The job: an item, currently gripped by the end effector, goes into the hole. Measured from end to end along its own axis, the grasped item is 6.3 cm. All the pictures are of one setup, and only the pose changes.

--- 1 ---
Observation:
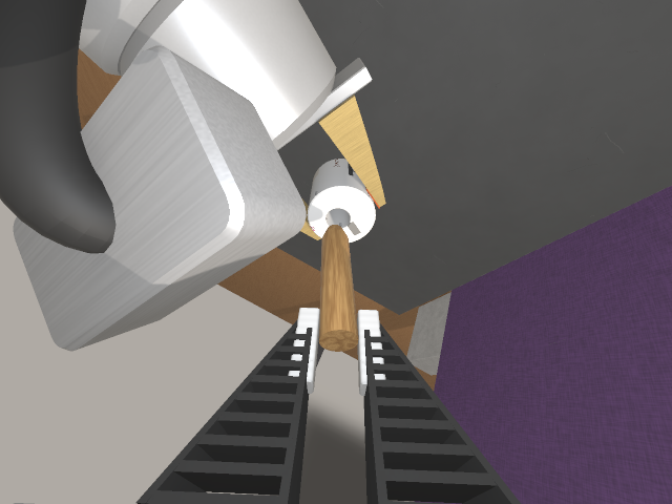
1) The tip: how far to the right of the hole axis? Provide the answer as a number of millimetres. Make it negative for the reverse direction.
-1.7
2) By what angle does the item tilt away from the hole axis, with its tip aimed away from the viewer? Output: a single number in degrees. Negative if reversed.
0
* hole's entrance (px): (337, 219)
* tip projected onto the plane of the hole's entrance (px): (335, 215)
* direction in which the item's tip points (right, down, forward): [-0.03, -0.63, 0.78]
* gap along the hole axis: 15.2 mm

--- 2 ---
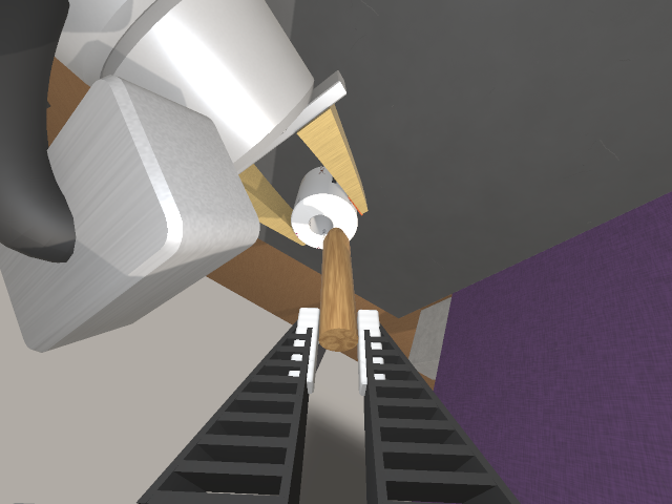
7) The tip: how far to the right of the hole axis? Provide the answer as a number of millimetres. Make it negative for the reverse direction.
8.8
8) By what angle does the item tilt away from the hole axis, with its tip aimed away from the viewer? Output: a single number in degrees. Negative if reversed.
2
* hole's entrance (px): (320, 225)
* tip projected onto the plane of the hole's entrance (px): (336, 218)
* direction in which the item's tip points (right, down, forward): [-0.02, -0.60, 0.80]
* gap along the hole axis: 15.5 mm

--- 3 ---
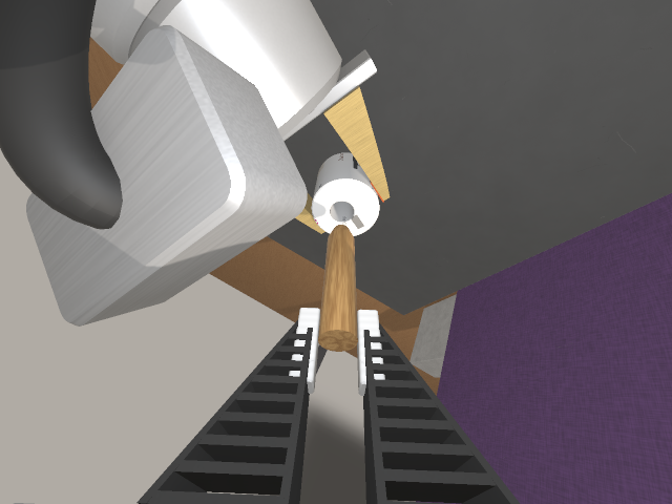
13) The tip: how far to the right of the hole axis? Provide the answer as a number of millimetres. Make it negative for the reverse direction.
0.0
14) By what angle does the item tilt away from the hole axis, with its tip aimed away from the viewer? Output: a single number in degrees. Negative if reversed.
0
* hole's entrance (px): (341, 212)
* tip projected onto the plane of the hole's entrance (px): (341, 212)
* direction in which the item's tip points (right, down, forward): [0.03, -0.63, 0.78]
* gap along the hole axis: 18.3 mm

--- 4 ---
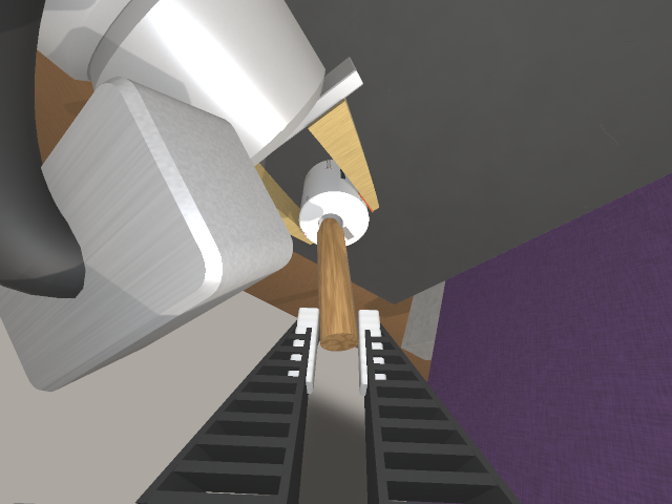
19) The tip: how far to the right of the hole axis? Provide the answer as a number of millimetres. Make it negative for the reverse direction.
-0.4
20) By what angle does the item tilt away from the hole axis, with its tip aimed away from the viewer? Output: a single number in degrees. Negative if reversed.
-3
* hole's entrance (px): (330, 224)
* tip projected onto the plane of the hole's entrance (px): (329, 212)
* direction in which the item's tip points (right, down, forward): [-0.07, -0.69, 0.72]
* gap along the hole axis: 10.4 mm

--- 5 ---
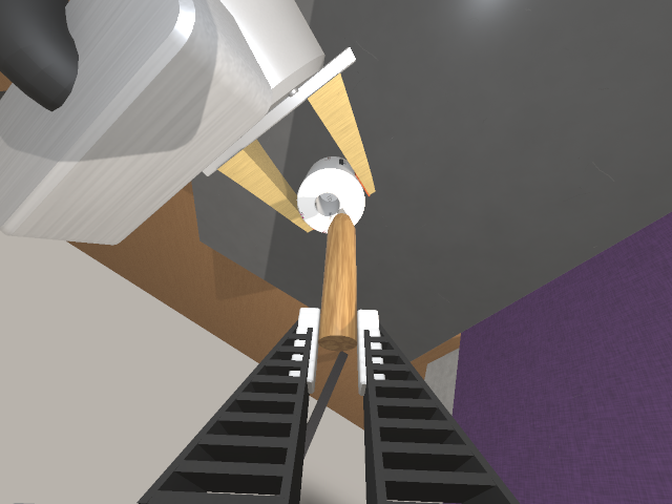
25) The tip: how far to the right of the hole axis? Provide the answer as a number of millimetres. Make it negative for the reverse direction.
8.6
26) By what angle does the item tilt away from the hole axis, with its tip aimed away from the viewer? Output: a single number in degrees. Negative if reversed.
-20
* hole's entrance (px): (327, 205)
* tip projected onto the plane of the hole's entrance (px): (342, 206)
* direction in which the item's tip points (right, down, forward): [0.04, -0.73, 0.68]
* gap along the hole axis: 20.7 mm
